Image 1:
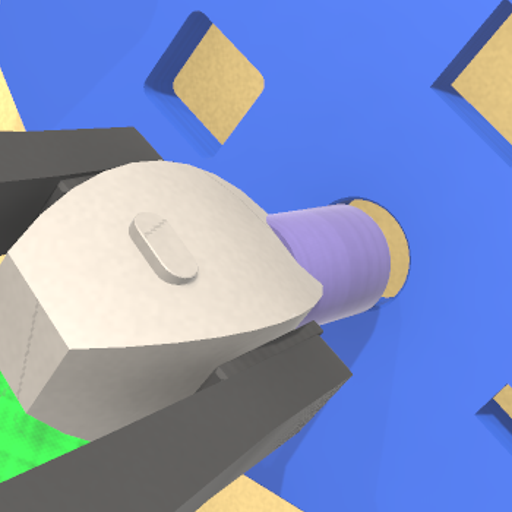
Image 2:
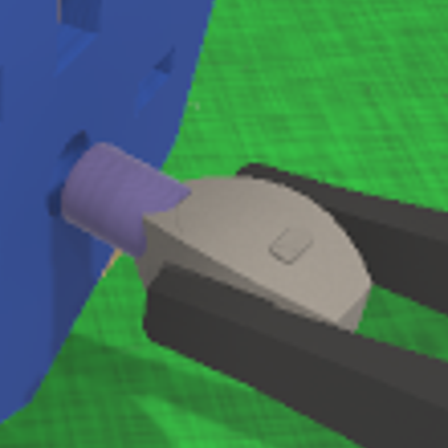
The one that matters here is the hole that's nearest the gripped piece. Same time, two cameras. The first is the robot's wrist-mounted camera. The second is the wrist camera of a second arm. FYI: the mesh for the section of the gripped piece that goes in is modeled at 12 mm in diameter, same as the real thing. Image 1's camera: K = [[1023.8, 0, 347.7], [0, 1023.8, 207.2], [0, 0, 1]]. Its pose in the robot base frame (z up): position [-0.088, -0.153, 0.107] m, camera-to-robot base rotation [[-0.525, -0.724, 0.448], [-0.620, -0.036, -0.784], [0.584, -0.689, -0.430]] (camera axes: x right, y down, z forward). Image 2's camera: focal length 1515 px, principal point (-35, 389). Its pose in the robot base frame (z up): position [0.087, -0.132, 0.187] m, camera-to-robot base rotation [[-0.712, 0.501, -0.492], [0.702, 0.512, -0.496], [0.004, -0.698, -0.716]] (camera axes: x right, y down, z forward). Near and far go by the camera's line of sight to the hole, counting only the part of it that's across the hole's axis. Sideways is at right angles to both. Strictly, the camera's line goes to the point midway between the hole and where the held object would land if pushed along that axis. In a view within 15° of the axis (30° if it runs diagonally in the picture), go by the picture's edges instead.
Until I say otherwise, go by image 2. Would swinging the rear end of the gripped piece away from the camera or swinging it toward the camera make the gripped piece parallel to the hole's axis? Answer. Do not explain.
away

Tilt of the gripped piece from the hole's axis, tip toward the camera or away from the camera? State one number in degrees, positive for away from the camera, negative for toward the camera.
+3

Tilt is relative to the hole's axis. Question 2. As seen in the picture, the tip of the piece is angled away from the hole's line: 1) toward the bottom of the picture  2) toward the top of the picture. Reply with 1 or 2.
2

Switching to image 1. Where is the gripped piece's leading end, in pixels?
(347, 258)

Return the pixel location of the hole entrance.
(357, 254)

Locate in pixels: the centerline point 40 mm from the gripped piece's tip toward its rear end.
(36, 328)

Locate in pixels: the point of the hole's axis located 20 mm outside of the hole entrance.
(258, 294)

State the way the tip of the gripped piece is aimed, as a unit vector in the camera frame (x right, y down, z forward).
[0.59, -0.09, 0.80]

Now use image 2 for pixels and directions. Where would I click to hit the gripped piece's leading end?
(84, 180)

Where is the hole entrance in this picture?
(69, 175)

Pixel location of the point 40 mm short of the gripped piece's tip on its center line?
(335, 318)

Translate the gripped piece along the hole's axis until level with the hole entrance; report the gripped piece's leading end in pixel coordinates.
(69, 175)

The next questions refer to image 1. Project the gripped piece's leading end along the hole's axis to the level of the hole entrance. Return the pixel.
(357, 254)

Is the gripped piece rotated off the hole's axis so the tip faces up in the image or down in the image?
down

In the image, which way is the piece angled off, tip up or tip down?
Tip down
